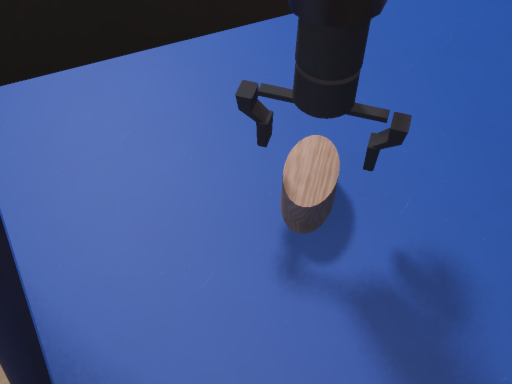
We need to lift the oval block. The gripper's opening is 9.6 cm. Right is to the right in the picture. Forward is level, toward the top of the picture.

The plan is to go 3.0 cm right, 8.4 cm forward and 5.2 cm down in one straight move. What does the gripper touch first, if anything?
Nothing
